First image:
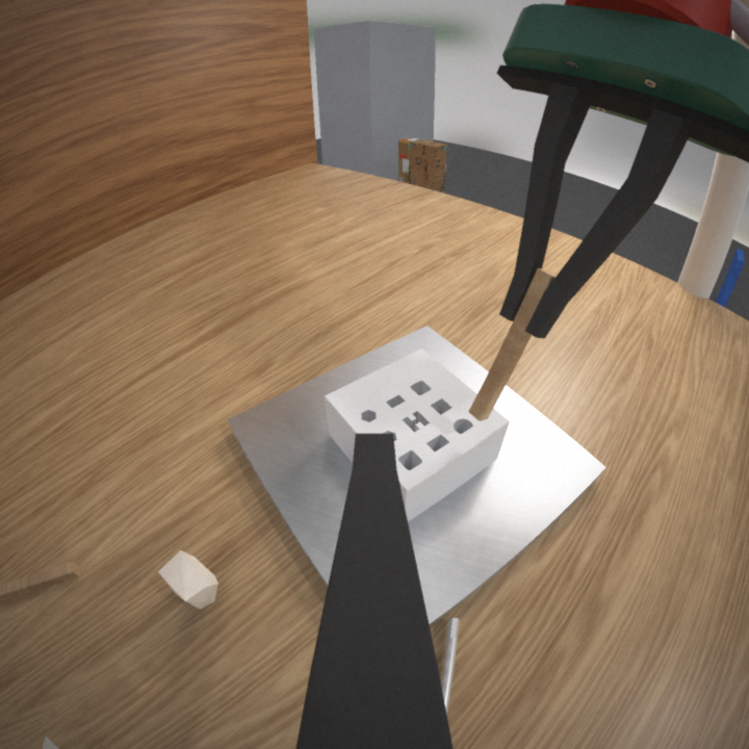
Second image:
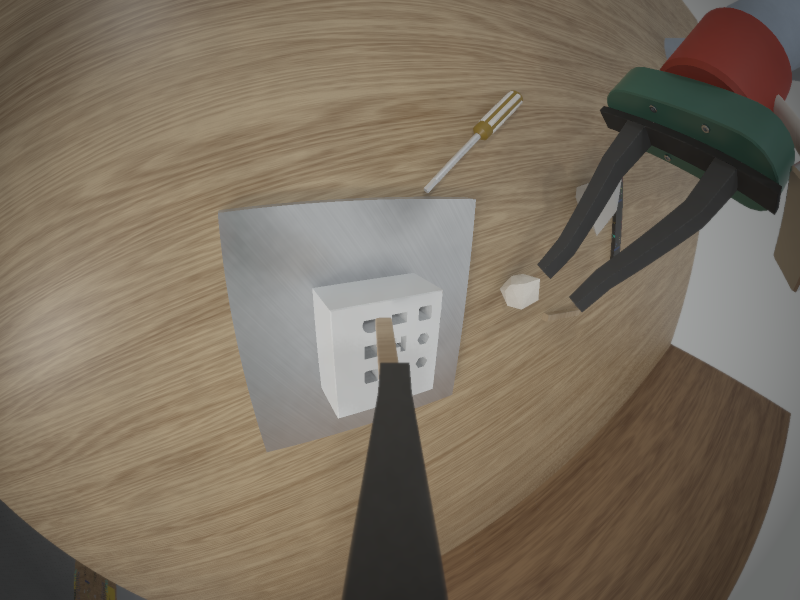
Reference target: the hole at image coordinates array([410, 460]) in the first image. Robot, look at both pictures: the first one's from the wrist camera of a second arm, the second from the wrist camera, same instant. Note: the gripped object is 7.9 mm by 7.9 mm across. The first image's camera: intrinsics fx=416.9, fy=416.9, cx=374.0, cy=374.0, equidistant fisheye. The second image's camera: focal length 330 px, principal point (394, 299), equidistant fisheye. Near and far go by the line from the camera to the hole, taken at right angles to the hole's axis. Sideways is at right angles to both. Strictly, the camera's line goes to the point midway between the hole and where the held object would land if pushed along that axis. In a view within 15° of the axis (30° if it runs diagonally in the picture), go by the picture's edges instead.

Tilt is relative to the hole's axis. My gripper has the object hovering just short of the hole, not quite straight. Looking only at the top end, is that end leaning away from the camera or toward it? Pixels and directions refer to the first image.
Away from the camera.
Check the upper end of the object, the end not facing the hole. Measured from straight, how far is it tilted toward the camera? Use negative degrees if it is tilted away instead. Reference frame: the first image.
-18°
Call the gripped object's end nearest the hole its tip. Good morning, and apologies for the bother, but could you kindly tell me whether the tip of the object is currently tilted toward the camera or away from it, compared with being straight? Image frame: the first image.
Toward
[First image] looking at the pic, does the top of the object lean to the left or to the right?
right
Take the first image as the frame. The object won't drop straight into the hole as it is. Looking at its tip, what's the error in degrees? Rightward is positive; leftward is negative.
-15°
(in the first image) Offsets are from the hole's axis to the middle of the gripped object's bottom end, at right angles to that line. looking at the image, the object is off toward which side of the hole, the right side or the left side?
the right side
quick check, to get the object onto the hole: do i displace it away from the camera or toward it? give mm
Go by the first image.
toward the camera, 21.3 mm
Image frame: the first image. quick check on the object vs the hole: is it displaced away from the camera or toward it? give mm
away from the camera, 21.3 mm
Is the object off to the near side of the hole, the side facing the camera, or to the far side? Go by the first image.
far
